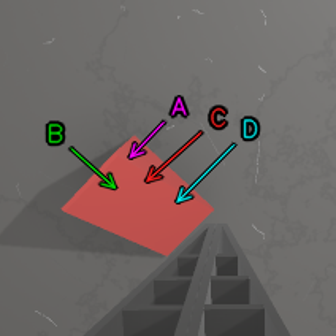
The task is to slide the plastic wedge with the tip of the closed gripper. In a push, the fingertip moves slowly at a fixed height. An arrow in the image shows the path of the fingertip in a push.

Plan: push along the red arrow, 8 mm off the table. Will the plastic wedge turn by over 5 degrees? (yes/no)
no
